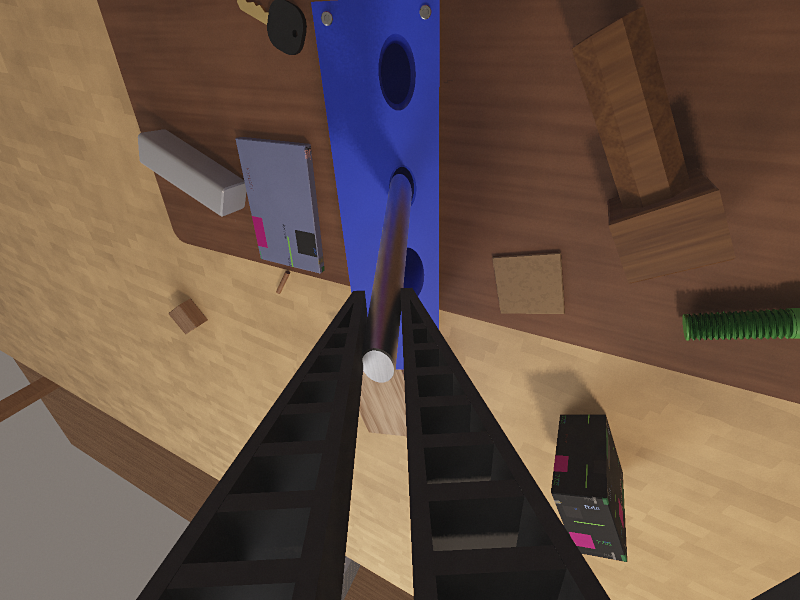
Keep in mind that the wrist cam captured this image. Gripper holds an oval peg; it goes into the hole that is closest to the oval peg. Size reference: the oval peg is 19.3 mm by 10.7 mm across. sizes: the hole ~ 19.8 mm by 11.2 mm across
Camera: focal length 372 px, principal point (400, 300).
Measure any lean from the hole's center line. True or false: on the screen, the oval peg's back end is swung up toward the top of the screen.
False
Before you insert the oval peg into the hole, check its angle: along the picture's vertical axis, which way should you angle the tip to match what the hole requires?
Down
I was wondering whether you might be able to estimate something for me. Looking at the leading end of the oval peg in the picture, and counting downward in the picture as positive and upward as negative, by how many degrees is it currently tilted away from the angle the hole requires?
-17°
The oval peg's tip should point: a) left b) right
a
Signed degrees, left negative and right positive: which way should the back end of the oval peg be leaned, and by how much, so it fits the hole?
+5°
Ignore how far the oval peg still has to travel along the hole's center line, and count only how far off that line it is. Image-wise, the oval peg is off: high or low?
Low
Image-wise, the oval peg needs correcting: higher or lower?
Higher
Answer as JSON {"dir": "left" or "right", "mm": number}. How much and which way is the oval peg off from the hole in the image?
{"dir": "left", "mm": 1}
